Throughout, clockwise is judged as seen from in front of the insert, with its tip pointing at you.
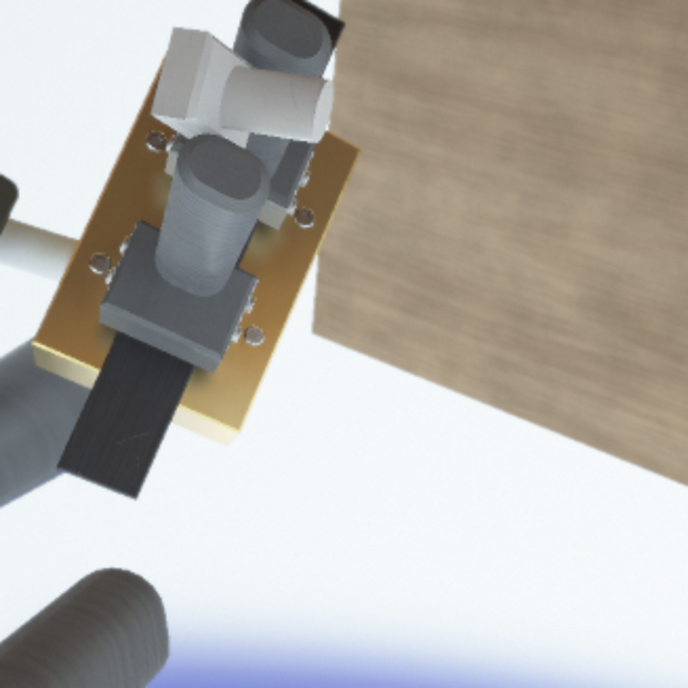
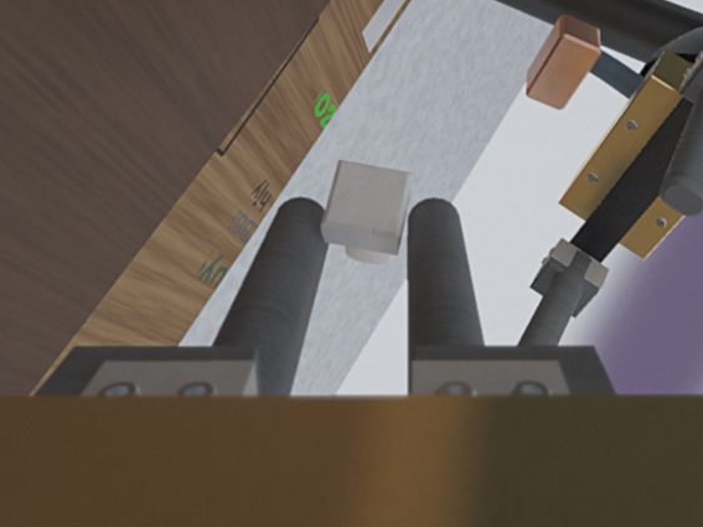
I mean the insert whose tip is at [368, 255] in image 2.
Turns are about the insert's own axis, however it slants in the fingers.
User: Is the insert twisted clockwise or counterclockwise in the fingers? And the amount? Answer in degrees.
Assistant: Counterclockwise, 10°
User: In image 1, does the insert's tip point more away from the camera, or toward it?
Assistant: Toward
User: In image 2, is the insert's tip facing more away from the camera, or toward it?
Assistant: Away
